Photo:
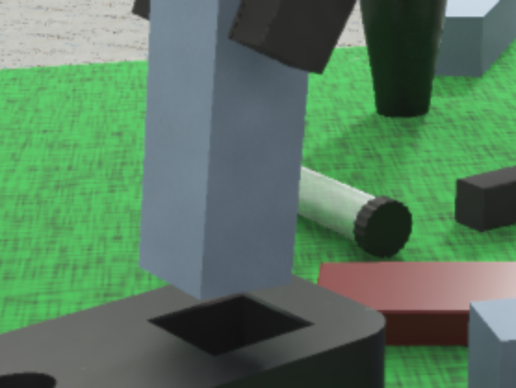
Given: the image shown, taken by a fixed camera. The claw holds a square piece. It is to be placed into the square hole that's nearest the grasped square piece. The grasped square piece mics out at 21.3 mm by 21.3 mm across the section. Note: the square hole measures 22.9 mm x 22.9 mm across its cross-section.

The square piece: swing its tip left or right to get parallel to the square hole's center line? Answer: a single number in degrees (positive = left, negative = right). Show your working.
Tip at [214, 275]
50 mm back along its center line: [231, 13]
If it were straight, that would be at [202, 14]
The difference has a component of 29.5 px right
At about 5.53 px/mm, that's 29.5 / 5.53 = 5.3 mm
Its tail end leans asin(5.3 / 50) = 6° that way, so its tip points left
=> -6

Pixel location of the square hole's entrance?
[229, 322]

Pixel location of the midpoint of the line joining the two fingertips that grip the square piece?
[222, 43]

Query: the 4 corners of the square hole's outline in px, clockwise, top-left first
[149, 320], [242, 292], [311, 324], [215, 354]

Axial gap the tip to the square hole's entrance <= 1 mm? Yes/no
no

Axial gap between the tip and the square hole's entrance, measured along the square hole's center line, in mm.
10.4 mm

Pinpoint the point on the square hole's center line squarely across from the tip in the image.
[227, 272]

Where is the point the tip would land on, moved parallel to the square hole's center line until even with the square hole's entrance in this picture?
[216, 324]
